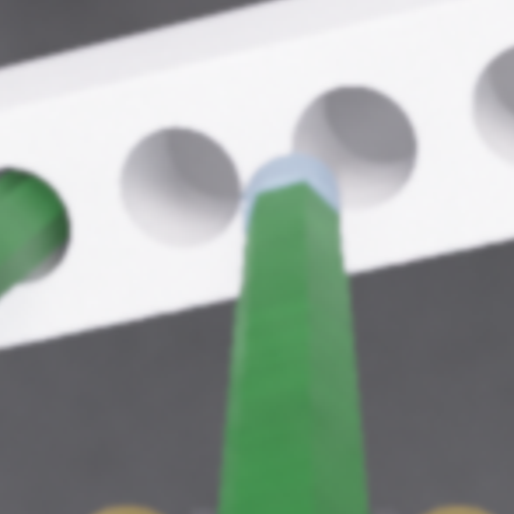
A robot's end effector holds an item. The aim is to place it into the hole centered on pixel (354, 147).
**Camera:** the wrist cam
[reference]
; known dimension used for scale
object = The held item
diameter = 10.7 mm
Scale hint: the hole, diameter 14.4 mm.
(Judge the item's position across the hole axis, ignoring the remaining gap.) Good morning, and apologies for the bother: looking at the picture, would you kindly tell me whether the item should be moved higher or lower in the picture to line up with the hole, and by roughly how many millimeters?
Higher, by 5.1 mm
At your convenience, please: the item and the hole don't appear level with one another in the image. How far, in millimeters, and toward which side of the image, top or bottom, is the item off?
Toward the bottom, 5.1 mm
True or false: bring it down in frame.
False
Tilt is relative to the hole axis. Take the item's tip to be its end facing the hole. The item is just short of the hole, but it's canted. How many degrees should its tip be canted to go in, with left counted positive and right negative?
-10°
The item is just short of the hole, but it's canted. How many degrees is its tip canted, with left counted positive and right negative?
+10°
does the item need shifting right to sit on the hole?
yes
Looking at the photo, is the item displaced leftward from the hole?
Yes
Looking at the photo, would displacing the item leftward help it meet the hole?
No
